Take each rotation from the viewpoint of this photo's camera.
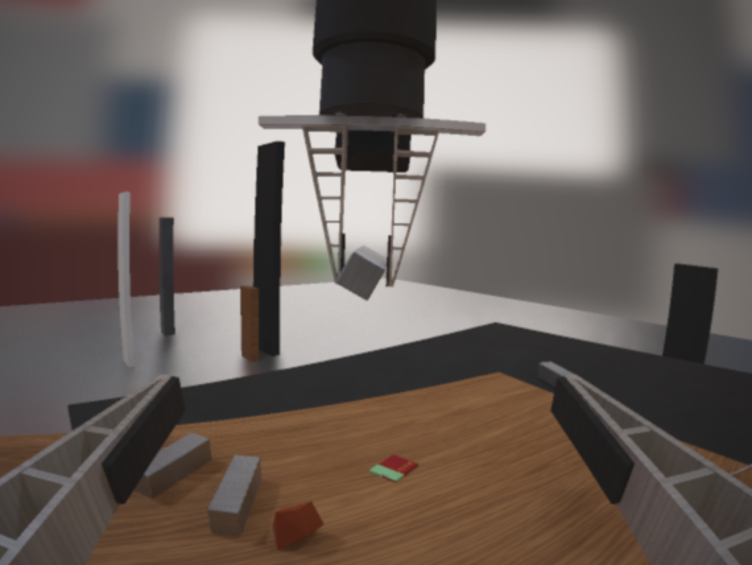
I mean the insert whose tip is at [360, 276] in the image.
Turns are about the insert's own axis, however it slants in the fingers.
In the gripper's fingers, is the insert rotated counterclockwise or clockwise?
Clockwise
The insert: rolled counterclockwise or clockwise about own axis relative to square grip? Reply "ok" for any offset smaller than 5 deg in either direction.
Clockwise
